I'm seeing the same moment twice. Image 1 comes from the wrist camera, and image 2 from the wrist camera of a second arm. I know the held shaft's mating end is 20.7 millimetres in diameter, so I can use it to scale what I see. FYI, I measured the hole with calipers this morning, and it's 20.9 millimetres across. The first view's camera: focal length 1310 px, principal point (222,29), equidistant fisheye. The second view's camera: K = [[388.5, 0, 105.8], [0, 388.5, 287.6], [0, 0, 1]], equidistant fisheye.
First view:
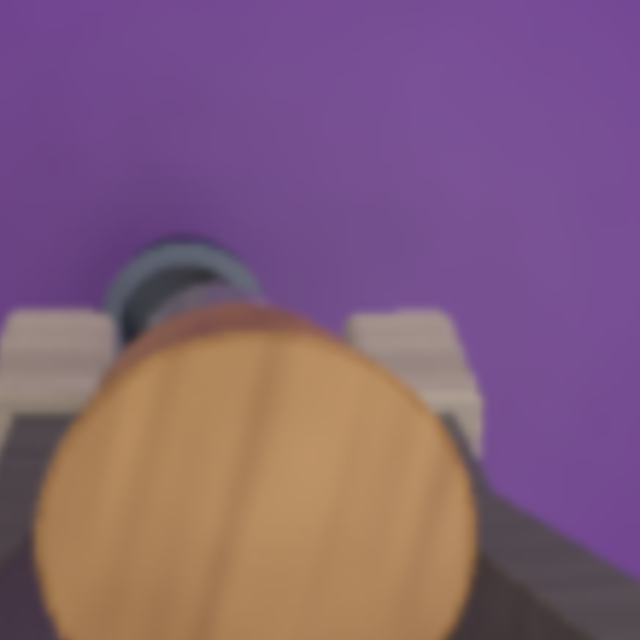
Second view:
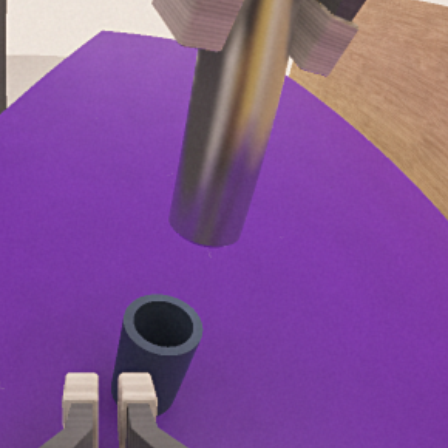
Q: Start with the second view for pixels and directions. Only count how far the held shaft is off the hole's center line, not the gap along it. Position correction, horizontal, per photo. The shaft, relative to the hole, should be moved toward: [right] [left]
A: Left
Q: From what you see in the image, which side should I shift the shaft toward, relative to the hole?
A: The left
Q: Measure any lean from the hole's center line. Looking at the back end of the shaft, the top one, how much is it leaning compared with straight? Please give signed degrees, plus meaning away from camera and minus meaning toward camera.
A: +1.5°
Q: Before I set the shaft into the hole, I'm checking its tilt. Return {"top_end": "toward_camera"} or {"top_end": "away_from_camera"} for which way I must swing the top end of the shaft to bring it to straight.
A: {"top_end": "toward_camera"}
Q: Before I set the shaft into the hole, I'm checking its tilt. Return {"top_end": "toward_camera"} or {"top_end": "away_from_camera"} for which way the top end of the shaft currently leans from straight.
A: {"top_end": "away_from_camera"}
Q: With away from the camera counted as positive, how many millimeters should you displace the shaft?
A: -2.1 mm
